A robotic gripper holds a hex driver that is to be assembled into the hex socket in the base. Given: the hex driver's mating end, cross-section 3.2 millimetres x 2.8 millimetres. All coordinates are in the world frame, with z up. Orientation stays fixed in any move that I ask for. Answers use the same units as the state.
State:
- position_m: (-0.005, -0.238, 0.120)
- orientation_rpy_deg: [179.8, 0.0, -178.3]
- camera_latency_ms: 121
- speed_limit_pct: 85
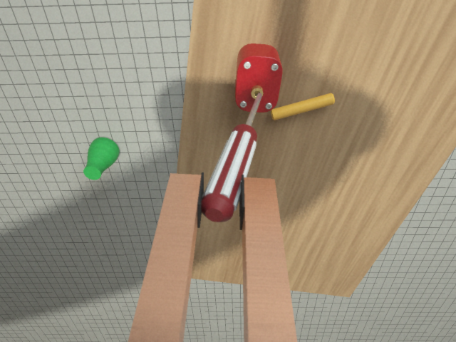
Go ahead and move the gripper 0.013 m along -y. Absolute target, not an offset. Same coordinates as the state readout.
(-0.005, -0.251, 0.120)
